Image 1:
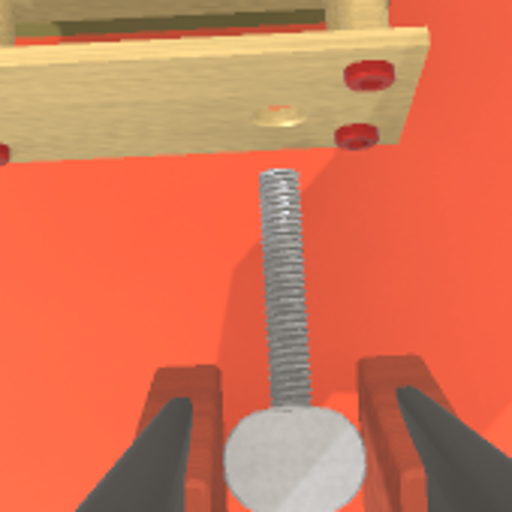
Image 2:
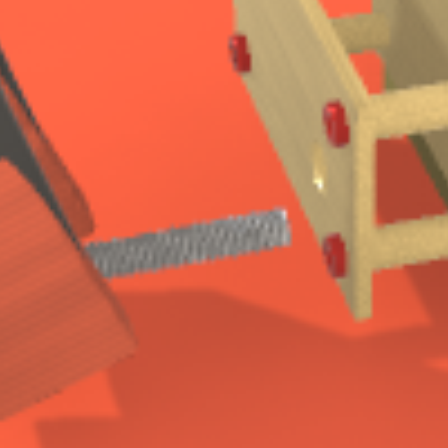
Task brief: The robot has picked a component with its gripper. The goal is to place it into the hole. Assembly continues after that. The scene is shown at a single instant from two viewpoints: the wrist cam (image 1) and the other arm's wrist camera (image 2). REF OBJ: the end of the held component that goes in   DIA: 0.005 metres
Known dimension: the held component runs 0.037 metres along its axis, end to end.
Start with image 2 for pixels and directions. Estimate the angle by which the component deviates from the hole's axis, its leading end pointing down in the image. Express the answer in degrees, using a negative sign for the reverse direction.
0

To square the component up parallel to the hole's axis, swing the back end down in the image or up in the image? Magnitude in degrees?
0°

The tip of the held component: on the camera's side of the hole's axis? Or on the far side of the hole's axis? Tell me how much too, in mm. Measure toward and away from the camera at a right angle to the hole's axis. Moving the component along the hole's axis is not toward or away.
far side, 5.3 mm

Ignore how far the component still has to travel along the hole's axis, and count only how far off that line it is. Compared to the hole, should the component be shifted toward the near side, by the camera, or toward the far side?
Toward the near side, 5.3 mm.

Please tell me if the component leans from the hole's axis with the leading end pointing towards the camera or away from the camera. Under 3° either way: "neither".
neither

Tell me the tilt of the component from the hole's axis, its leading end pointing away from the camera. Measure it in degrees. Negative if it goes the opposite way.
0
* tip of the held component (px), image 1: x=278, y=174
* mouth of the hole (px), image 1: x=279, y=116
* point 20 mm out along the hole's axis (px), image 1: x=290, y=295
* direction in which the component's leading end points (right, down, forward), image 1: [-0.04, -0.92, 0.39]
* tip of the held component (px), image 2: x=285, y=226
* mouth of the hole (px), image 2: x=319, y=167
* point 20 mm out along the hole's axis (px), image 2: x=152, y=197
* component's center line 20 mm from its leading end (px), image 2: x=120, y=257
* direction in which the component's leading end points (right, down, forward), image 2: [0.96, -0.18, 0.20]
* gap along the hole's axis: 4.2 mm
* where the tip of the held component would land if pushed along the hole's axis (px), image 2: x=319, y=220
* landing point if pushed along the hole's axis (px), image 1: x=276, y=140
